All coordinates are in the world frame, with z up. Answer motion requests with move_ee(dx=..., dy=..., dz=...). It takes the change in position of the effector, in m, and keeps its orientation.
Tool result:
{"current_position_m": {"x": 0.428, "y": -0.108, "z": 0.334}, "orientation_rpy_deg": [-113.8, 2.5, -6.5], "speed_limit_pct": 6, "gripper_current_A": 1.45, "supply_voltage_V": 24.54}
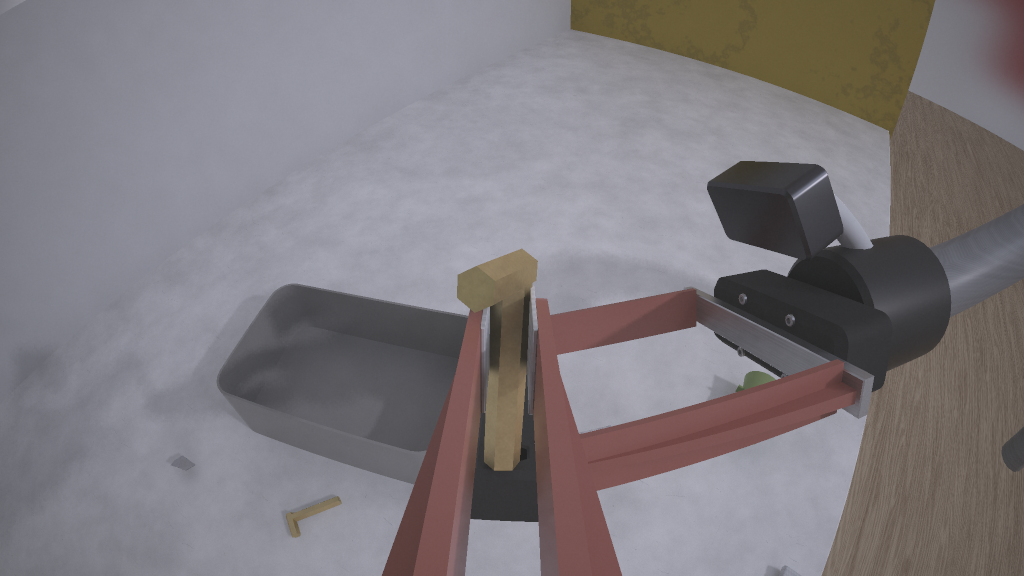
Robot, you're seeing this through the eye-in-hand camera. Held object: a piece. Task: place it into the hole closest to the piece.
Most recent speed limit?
6%
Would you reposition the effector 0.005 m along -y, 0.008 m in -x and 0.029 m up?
move_ee(dx=-0.008, dy=-0.005, dz=0.029)
